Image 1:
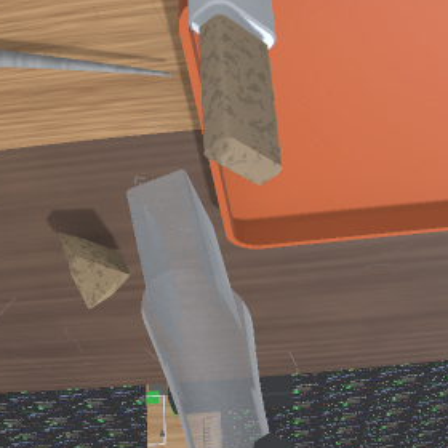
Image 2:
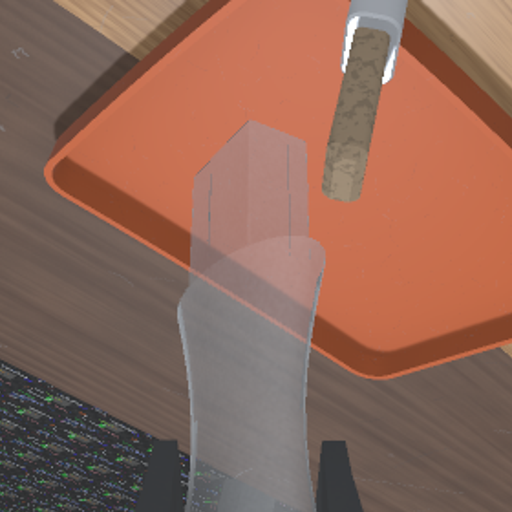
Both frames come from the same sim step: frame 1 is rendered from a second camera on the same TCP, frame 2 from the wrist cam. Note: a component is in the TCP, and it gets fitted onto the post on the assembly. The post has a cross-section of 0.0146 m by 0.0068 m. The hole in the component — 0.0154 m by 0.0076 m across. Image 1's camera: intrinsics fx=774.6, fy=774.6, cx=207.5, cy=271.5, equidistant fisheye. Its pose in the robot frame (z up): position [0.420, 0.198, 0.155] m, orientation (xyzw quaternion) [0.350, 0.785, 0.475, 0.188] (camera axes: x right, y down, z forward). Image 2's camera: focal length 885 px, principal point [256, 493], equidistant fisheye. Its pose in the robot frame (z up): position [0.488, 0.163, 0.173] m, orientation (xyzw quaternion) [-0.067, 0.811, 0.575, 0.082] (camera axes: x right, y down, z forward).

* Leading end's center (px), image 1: [171, 209]
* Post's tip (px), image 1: [244, 169]
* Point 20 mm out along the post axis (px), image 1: [251, 270]
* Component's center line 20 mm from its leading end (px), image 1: [193, 299]
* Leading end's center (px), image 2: [248, 159]
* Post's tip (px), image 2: [342, 180]
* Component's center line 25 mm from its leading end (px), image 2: [247, 289]
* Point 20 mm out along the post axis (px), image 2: [321, 275]
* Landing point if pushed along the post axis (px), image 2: [250, 151]
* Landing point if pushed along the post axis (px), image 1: [171, 201]

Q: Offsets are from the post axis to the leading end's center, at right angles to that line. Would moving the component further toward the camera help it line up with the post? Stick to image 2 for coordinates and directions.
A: No

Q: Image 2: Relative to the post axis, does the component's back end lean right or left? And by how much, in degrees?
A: 12° right

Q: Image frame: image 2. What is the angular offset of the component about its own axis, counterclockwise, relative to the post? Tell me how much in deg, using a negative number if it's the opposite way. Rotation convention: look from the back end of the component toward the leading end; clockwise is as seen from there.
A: -31

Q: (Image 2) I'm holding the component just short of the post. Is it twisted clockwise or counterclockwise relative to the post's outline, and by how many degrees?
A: Clockwise, 31 degrees.

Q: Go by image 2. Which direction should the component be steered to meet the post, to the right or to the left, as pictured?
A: It should be steered to the right.

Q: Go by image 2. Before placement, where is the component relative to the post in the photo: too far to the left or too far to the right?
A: It's too far to the left.

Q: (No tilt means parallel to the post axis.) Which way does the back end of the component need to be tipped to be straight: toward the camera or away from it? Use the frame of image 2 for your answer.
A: The back end needs to be tipped toward the camera.

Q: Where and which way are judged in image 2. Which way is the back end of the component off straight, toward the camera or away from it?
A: Away from the camera, by 2°.
